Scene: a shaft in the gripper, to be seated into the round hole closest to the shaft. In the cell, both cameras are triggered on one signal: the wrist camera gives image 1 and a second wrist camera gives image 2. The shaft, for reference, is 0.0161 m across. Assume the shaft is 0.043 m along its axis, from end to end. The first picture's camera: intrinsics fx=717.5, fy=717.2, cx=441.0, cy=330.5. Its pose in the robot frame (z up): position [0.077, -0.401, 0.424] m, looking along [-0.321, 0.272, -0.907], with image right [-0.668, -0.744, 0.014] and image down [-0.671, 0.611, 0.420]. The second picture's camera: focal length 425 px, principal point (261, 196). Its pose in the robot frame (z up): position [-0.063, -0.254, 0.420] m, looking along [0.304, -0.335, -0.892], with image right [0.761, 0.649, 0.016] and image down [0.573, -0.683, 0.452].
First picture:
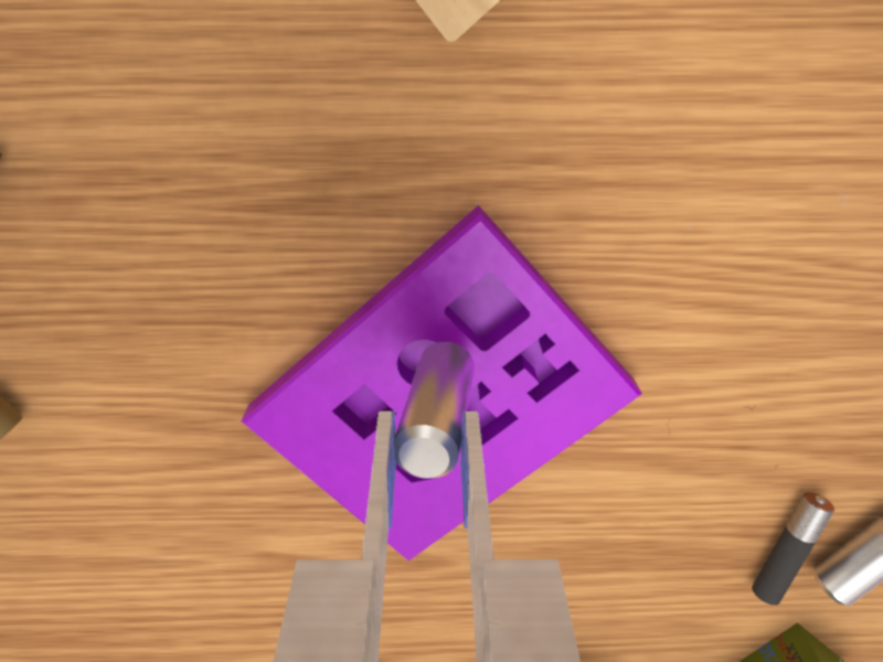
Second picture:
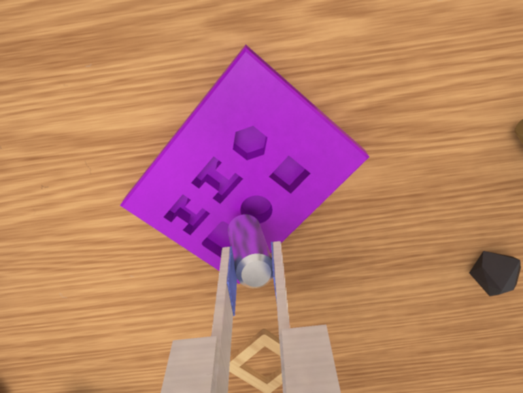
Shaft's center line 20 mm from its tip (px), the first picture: (437, 402)
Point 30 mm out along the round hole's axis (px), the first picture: (422, 416)
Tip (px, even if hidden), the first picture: (447, 362)
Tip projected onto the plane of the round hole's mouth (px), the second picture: (244, 219)

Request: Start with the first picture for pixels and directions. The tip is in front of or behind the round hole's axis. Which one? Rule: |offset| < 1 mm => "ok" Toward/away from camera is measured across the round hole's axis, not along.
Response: In front

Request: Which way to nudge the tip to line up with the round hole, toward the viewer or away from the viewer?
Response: Away
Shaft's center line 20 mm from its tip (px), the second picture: (249, 246)

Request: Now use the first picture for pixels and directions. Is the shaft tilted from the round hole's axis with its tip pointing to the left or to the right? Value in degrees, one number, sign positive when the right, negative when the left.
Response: 9
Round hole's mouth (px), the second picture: (256, 209)
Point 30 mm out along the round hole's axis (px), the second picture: (256, 242)

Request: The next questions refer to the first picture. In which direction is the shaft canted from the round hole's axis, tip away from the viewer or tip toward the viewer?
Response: Toward

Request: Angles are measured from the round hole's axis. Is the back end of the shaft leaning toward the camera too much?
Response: No
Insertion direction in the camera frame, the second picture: [-0.02, -0.45, 0.89]
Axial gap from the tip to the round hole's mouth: 0.0080 m
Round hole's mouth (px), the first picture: (423, 364)
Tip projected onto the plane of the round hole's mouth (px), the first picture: (447, 350)
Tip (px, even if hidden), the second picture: (243, 227)

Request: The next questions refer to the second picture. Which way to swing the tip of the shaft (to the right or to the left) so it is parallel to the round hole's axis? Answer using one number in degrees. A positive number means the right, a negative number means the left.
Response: 8
